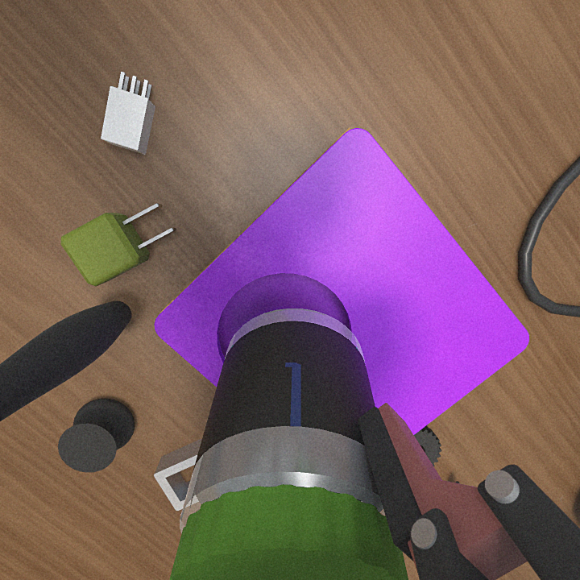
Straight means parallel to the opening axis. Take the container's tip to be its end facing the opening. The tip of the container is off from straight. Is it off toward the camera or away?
toward
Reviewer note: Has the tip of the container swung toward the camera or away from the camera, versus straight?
The tip has swung 16° toward the camera.
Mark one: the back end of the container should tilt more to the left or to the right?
right
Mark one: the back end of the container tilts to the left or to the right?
left
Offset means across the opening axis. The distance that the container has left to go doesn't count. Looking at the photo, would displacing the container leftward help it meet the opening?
Yes
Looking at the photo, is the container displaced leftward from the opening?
No
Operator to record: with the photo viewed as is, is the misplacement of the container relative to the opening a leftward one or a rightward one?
Rightward
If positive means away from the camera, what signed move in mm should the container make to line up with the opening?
-2.8 mm
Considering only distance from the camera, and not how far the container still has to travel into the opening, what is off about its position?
It is too far from the camera
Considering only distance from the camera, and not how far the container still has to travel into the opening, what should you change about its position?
Move it closer to the camera
